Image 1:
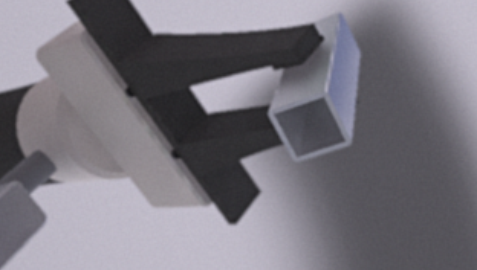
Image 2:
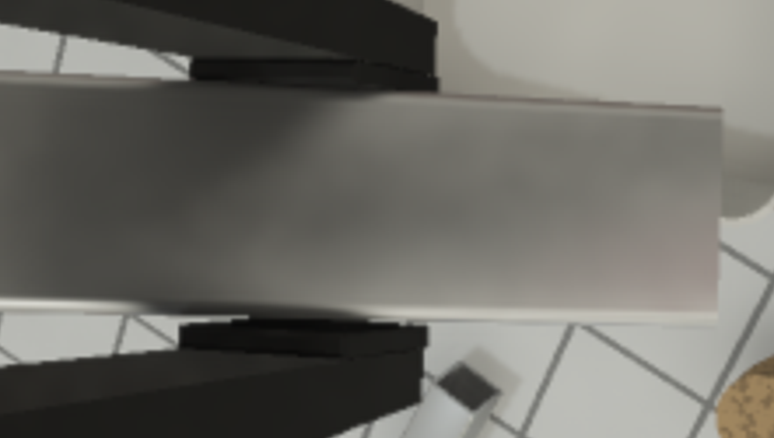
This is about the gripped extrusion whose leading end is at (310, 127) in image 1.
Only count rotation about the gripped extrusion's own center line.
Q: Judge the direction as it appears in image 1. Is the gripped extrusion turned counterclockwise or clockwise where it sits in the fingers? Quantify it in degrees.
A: 4° clockwise
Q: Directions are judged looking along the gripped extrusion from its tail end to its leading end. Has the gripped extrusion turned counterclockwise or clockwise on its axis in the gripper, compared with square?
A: Counterclockwise
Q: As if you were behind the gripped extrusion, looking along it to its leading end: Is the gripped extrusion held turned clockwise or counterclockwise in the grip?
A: Counterclockwise
